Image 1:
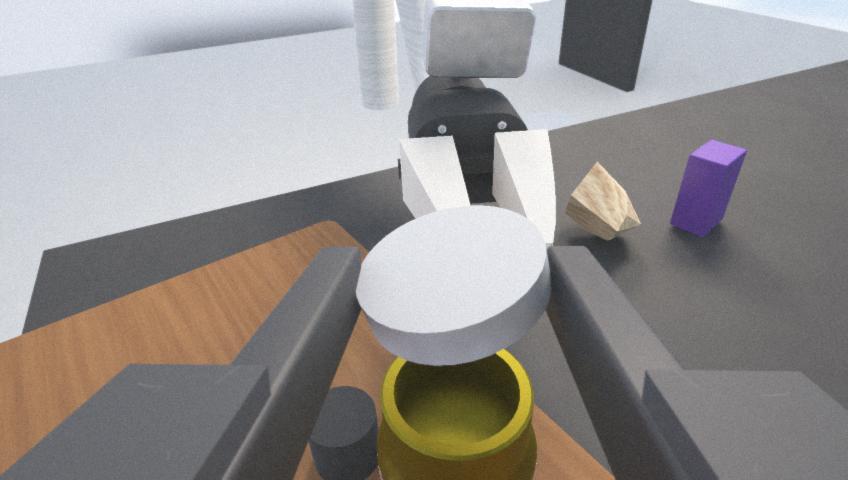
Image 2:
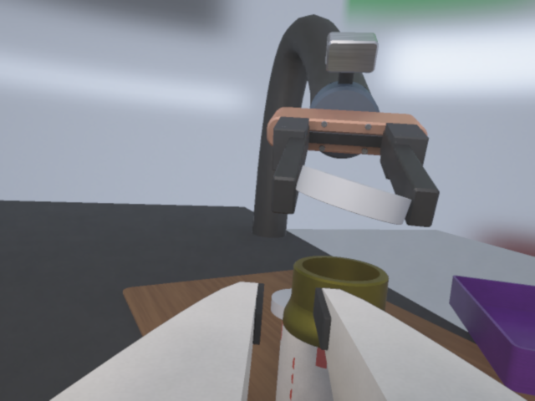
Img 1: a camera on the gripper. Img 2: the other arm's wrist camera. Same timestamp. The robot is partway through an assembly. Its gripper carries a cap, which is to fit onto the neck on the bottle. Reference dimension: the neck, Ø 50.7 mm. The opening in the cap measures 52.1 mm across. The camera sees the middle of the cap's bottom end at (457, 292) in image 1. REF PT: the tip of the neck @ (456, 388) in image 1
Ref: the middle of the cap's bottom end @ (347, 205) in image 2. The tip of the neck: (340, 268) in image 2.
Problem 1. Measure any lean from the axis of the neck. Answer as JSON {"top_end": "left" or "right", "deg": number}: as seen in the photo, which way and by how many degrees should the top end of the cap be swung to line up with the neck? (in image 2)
{"top_end": "left", "deg": 13}
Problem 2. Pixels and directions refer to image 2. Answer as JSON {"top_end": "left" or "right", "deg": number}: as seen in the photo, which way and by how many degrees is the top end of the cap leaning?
{"top_end": "right", "deg": 13}
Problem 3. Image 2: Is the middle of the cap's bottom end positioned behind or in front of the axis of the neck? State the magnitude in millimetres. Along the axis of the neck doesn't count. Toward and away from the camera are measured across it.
In front, 7 mm
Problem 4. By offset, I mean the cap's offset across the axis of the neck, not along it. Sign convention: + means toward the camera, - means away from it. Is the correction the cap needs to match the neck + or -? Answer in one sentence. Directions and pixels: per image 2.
The correction is -.
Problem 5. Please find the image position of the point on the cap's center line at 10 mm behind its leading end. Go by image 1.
(449, 267)
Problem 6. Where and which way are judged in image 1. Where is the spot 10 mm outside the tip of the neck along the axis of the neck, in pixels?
(456, 367)
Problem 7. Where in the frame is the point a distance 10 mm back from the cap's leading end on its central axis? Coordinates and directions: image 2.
(353, 187)
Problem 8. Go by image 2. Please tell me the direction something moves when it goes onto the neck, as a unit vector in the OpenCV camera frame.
[-0.07, 0.99, 0.13]
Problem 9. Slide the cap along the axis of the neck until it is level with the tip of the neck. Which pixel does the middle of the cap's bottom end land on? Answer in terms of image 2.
(340, 272)
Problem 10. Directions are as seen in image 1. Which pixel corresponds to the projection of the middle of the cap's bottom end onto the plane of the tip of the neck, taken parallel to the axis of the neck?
(456, 370)
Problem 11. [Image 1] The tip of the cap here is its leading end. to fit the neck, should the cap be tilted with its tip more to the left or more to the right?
left
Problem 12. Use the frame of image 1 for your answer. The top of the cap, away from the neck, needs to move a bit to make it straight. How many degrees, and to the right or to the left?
13° to the right
